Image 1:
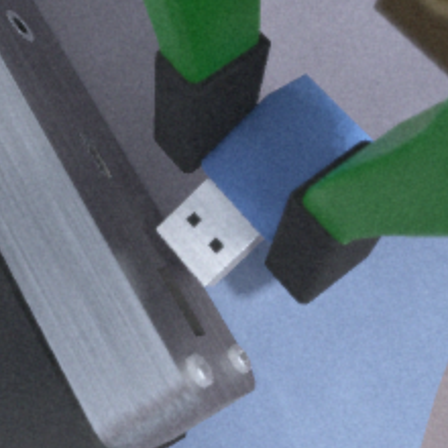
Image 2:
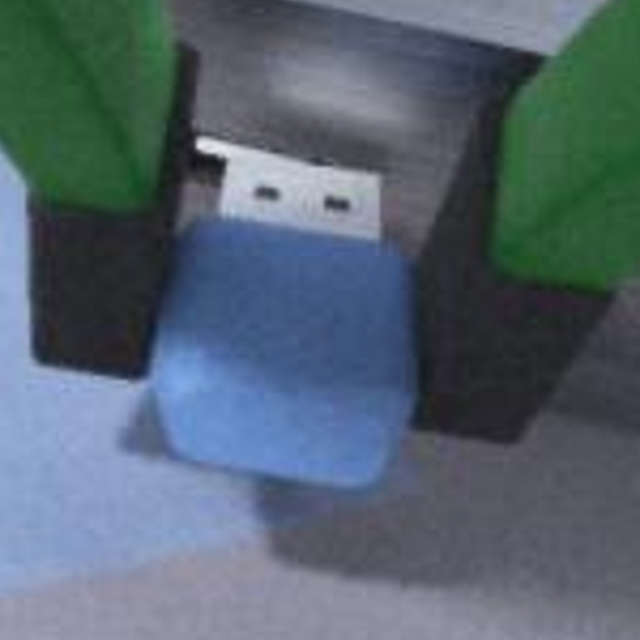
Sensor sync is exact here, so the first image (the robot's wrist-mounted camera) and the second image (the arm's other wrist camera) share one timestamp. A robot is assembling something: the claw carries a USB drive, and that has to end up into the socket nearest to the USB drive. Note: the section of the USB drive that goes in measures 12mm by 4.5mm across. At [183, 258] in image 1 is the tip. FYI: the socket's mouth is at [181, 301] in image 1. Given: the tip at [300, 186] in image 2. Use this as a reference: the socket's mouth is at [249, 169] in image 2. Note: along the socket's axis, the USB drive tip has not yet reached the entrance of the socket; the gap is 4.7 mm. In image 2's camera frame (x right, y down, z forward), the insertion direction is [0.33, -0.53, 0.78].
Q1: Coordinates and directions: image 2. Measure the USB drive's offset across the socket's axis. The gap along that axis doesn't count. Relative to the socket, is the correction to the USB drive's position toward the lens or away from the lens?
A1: Away from the lens

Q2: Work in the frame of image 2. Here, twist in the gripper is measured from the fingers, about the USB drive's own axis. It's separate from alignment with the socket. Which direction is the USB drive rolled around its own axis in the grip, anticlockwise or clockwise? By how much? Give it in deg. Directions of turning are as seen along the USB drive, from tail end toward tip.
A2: 0°

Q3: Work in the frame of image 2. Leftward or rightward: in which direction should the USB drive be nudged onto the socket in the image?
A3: Leftward

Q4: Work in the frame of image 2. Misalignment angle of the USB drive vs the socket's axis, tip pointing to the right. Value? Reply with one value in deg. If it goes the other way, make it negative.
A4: -9

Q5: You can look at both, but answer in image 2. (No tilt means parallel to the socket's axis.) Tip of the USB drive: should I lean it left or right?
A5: Right.
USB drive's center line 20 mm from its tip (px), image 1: [277, 168]
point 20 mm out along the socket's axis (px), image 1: [286, 231]
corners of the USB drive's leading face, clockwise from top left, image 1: [154, 229], [165, 230], [213, 287], [203, 287]
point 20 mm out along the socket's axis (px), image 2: [186, 292]
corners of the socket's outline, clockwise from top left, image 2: [180, 126], [328, 161], [317, 213], [172, 177]
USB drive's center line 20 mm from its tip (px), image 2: [287, 328]
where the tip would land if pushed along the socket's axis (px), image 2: [312, 160]
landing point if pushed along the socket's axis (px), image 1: [160, 274]
